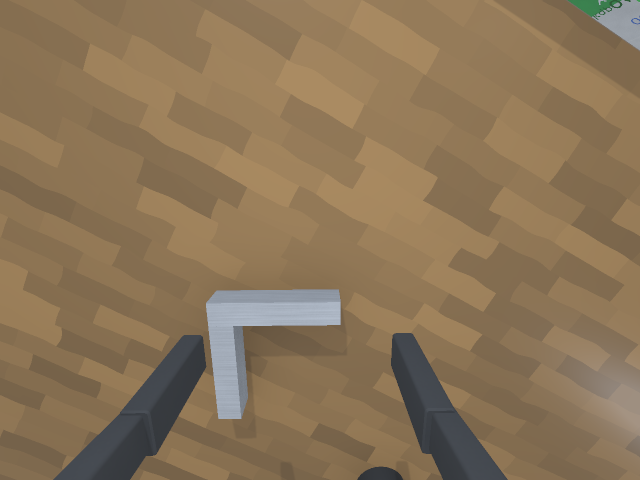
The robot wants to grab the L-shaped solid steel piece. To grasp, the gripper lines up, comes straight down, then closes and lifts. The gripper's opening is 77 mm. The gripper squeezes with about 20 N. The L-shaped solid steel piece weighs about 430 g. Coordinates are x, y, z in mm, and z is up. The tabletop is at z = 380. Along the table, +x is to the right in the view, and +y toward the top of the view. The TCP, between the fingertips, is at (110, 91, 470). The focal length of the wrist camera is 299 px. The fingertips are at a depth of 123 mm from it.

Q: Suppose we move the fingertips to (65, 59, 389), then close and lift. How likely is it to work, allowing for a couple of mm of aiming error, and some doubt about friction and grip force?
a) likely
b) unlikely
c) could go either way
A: b

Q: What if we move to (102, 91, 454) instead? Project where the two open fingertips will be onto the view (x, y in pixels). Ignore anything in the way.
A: (201, 331) and (367, 329)
